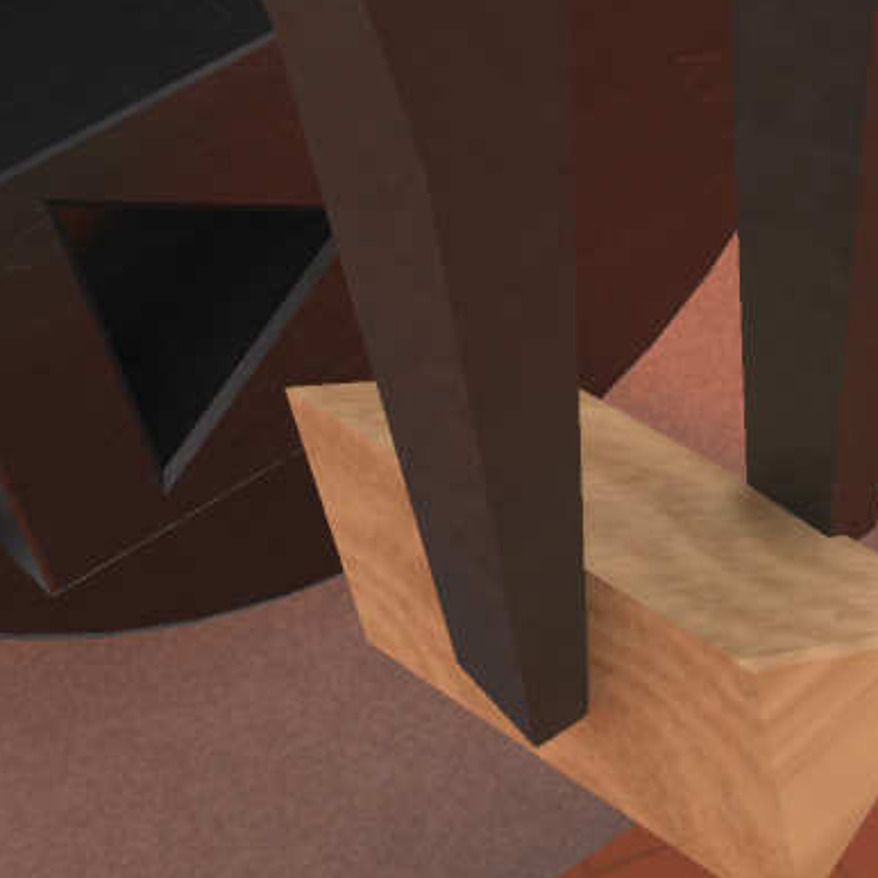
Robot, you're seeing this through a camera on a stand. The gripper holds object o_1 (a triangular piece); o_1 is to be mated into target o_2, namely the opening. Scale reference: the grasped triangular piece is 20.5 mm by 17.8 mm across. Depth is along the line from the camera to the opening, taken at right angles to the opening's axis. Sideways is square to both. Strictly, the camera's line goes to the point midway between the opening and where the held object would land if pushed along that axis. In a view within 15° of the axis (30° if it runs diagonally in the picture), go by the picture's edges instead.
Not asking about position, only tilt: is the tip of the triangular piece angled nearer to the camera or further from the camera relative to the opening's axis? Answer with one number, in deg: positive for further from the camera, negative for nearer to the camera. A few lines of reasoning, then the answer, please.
Tip at (396, 465)
30 mm back along its center line: (731, 668)
If it were straight, that would be at (682, 682)
The difference has a component of 33.7 px further from the camera
At about 12.13 px/mm, that's 33.7 / 12.13 = 2.8 mm
Its rear end leans asin(2.8 / 30) = 5° that way, so its tip points nearer to the camera
Answer: -5

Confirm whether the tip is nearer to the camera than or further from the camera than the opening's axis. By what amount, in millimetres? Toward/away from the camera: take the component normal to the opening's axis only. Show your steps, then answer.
Tip at (396, 465), opening at (197, 303)
Gap along the axis ≈ 24.8 mm
Pushed straight in, it lands at (203, 317)
Its miss has a component of 13.9 px further from the camera
Scale that way ≈ 12.39 px/mm
Offset = 13.9 / 12.39 = 1.1 mm
Answer: further, 1.1 mm

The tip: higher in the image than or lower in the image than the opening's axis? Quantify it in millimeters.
lower, 0.5 mm

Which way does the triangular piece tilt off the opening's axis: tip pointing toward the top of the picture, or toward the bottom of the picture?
down

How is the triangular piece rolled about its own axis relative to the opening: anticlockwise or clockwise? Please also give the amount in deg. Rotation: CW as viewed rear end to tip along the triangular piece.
clockwise, 1°

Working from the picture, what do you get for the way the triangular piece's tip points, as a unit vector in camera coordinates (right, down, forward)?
[-0.70, -0.41, 0.58]
